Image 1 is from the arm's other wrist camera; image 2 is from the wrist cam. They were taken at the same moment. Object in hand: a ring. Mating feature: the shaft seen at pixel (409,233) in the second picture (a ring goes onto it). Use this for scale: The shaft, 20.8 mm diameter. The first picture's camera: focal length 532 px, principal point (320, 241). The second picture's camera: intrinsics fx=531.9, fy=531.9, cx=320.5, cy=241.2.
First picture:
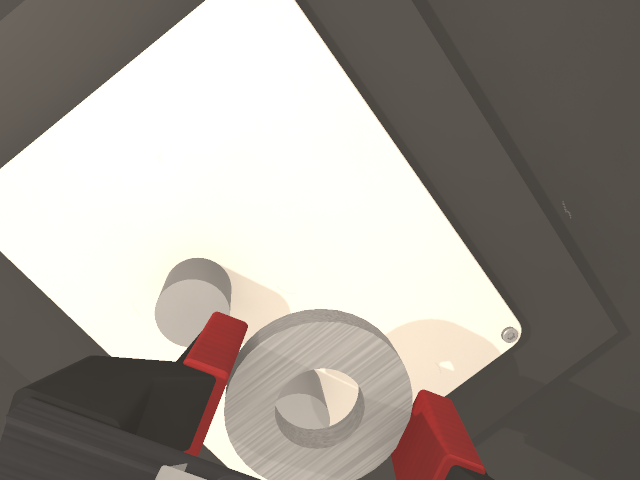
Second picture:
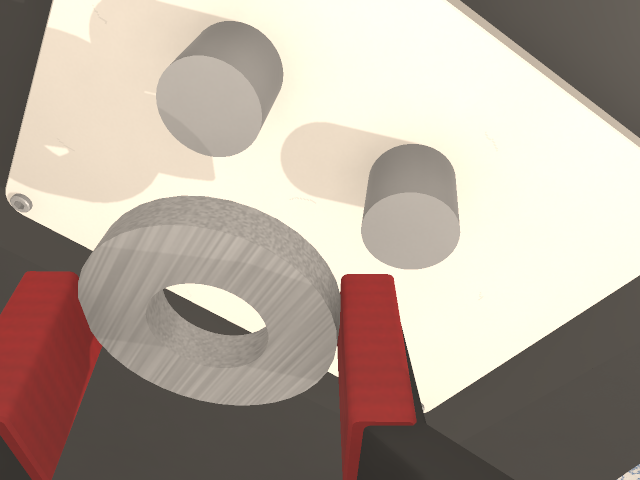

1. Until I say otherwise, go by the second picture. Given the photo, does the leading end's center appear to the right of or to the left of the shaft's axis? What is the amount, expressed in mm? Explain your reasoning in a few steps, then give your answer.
Leading end at (219, 296), shaft at (409, 233)
Gap along the axis ≈ 24.5 mm
Pushed straight on, it lands at (252, 217)
Its miss has a component of 157.0 px to the left
Scale that way ≈ 4.63 px/mm
Offset = 157.0 / 4.63 = 33.9 mm
Answer: Left, 33.9 mm
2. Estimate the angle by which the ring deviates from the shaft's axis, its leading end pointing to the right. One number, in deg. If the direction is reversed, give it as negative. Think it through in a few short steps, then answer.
Leading end at (219, 296)
10 mm back along its center line: (203, 338)
If it were straight, that would be at (202, 337)
The difference has a component of 1.2 px to the right
At about 5.87 px/mm, that's 1.2 / 5.87 = 0.2 mm
Its rear end leans asin(0.2 / 10) = 1° that way, so its leading end points to the left
Answer: -1
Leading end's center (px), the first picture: (316, 391)
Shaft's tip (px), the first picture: (192, 314)
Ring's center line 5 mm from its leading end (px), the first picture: (318, 402)
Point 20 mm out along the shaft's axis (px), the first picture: (185, 346)
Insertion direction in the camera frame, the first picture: [-0.14, -0.27, 0.95]
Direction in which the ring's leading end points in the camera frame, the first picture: [-0.12, -0.26, 0.96]
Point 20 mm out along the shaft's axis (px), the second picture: (407, 300)
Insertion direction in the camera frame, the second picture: [0.15, -0.63, 0.76]
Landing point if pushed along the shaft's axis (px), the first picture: (305, 347)
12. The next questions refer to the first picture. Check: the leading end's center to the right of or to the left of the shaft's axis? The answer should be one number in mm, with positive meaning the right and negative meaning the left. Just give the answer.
32.1
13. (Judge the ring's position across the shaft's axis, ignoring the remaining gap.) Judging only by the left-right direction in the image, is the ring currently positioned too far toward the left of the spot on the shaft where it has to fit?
No
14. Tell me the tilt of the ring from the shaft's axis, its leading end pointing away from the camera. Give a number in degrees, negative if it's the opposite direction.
1
